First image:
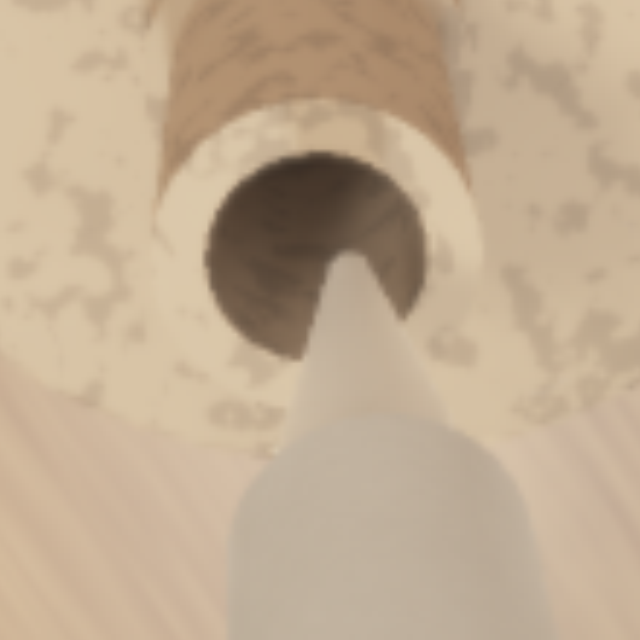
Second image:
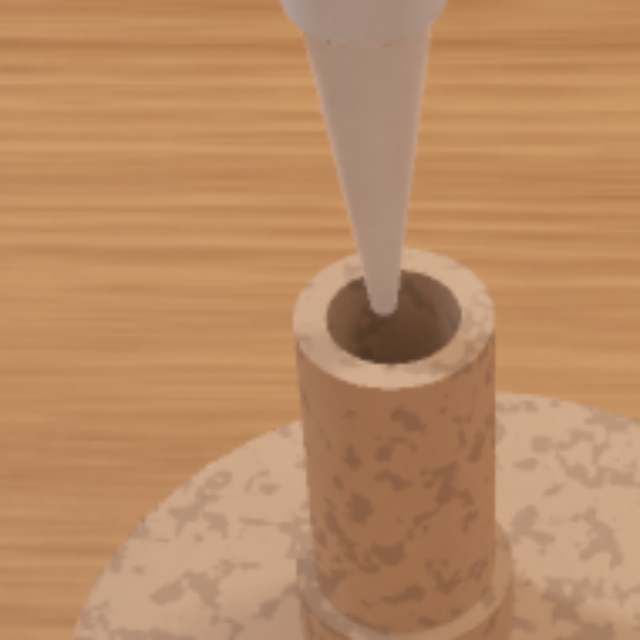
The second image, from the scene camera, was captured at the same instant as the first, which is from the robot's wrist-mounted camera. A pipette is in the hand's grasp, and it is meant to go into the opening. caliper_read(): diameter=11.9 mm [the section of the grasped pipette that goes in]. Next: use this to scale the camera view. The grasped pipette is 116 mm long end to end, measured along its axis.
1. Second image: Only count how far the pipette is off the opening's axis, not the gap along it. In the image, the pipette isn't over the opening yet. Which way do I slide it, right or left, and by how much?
Right, 0.9 mm
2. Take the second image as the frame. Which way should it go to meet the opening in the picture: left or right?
Right
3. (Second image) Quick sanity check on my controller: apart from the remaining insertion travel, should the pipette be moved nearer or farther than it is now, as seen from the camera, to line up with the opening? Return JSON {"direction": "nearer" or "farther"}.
{"direction": "farther"}
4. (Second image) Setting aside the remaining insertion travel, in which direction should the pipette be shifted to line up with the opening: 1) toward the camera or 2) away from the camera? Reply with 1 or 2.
2
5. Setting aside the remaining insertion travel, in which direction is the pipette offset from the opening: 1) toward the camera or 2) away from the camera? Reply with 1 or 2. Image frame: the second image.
1
